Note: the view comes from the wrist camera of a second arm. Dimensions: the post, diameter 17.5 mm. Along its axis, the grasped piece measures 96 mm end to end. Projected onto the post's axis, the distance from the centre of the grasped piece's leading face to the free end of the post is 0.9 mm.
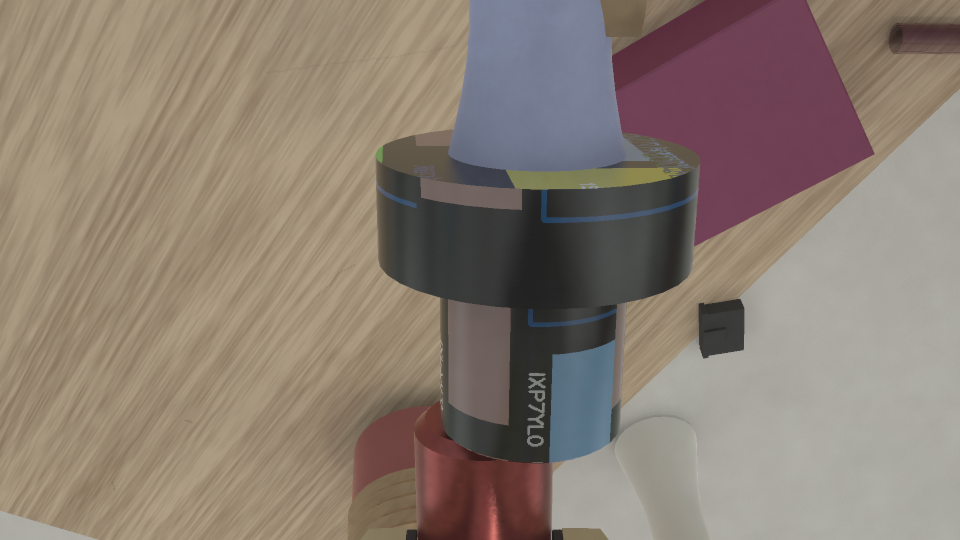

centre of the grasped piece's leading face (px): (530, 420)
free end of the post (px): (483, 416)
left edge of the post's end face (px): (425, 416)
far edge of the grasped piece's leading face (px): (528, 383)
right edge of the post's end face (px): (542, 416)
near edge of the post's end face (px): (482, 444)
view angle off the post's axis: 63.5 degrees
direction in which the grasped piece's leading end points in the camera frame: [-0.01, 0.95, 0.31]
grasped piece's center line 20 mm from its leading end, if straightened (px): (531, 263)
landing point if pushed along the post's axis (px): (530, 426)

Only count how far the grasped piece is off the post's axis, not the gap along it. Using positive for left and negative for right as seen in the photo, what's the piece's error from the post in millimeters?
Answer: -6 mm

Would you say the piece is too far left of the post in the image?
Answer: No

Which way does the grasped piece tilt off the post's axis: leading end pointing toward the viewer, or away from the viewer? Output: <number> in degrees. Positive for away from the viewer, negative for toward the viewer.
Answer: -0.1

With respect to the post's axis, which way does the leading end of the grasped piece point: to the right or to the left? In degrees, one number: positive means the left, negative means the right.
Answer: 0.8
